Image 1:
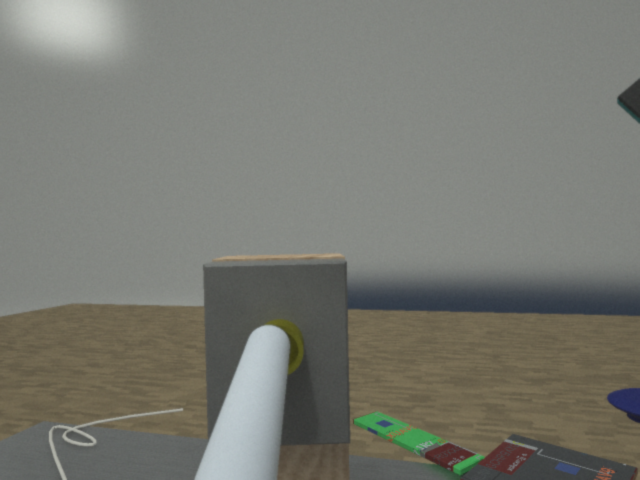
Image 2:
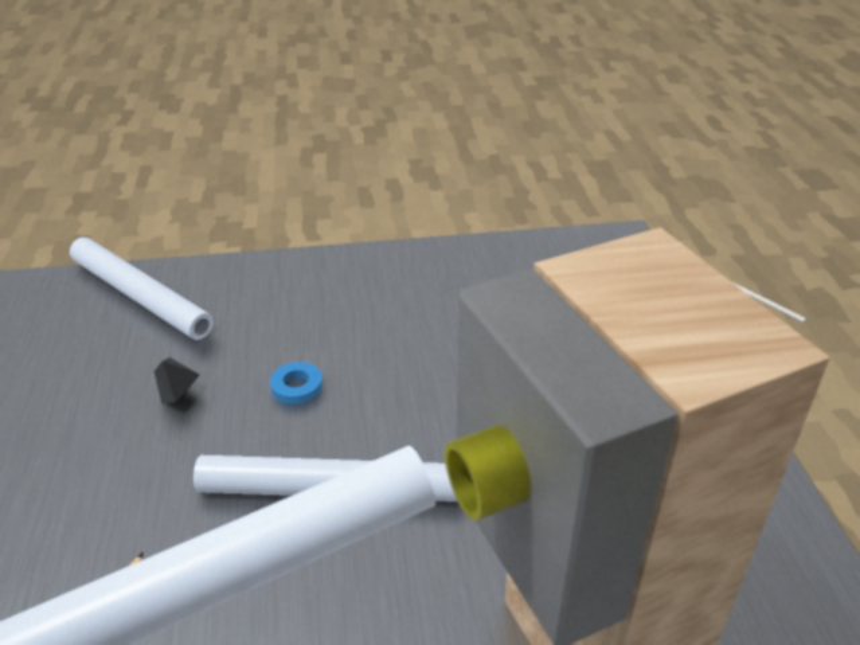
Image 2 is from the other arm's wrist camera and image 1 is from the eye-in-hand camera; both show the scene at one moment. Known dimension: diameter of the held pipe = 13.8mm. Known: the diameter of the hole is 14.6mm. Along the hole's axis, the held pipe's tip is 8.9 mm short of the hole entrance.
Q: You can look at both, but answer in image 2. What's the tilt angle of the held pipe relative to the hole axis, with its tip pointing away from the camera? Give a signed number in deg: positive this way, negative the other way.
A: -4

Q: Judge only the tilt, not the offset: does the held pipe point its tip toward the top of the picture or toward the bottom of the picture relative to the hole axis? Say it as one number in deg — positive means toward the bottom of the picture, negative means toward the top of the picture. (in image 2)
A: -4

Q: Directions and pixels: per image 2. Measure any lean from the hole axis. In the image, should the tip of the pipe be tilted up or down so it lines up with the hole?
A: down

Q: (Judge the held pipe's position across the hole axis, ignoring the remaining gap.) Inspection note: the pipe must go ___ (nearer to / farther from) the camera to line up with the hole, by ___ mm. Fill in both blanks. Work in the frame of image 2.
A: Farther from, 1.9 mm
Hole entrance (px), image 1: (277, 351)
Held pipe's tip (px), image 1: (268, 346)
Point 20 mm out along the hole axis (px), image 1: (272, 367)
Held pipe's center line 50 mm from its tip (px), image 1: (250, 422)
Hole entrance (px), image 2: (461, 481)
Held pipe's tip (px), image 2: (421, 475)
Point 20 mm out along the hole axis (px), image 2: (377, 512)
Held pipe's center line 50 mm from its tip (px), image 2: (195, 576)
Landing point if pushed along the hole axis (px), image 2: (457, 462)
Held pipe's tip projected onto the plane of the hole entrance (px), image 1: (270, 340)
